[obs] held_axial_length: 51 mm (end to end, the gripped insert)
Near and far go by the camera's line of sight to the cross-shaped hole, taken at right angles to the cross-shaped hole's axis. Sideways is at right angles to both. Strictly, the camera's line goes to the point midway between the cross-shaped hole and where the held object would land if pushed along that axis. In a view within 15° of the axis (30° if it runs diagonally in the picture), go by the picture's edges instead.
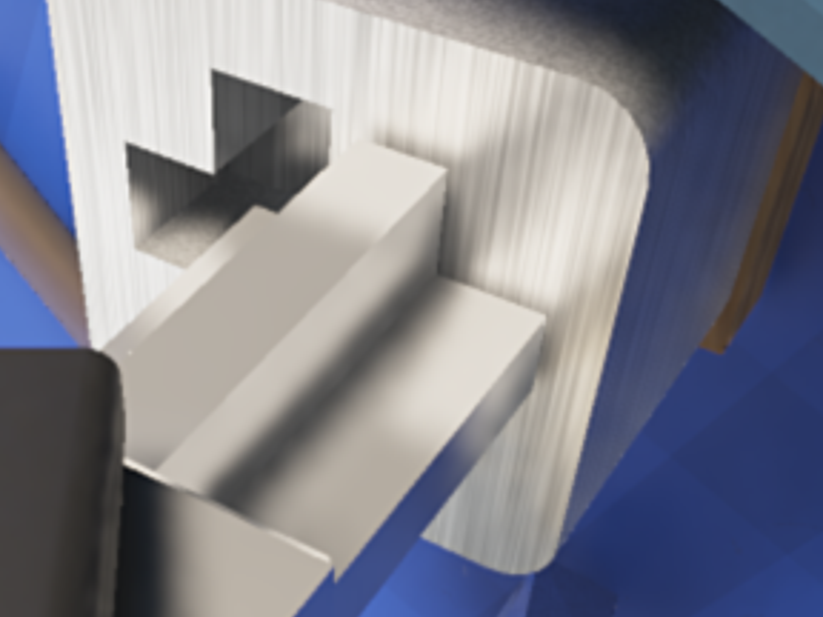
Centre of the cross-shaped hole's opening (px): (269, 251)
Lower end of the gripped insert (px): (392, 296)
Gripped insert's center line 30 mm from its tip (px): (148, 561)
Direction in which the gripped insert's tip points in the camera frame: [0.55, -0.65, 0.52]
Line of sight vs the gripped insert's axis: 46°
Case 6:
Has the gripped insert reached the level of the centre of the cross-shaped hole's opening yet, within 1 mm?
Yes
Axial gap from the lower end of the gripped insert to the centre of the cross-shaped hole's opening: 0.6 mm
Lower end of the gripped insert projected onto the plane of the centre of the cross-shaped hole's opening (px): (395, 292)
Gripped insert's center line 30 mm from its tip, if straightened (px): (147, 550)
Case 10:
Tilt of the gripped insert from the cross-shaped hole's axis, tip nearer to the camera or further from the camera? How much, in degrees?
Nearer, 2°
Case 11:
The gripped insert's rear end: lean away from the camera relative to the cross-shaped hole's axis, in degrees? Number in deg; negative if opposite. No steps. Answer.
+2
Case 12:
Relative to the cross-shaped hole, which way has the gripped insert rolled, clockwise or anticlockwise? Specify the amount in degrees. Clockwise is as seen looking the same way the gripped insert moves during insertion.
0°
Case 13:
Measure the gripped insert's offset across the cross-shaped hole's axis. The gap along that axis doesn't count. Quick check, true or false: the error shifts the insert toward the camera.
True
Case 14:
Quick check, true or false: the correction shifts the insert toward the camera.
False
